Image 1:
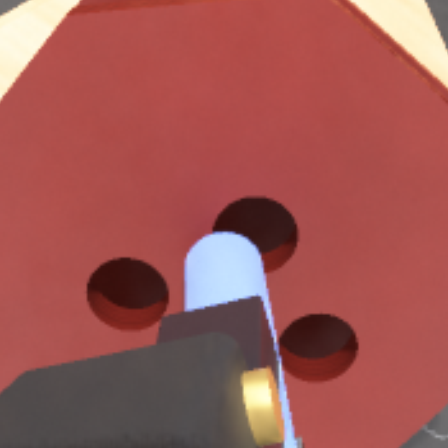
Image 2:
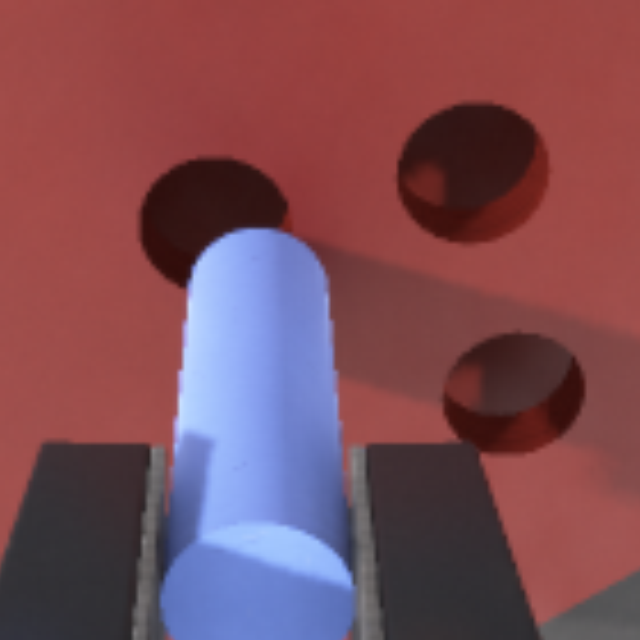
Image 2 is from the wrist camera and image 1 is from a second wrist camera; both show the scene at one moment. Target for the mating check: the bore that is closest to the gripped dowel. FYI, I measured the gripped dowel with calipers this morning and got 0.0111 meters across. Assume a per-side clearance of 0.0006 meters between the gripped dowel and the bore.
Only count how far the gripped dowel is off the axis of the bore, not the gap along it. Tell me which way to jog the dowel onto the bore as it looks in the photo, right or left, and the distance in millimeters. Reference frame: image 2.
Left, 4 millimeters
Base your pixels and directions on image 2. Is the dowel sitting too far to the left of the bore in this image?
No
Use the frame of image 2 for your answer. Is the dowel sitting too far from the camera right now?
Yes
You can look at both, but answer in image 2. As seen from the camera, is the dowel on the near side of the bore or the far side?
far
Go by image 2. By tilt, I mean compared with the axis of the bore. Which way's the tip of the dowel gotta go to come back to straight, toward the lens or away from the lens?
Toward
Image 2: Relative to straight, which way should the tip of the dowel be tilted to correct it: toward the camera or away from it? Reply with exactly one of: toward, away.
toward
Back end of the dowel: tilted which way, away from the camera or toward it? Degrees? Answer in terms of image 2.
Toward the camera, 4°
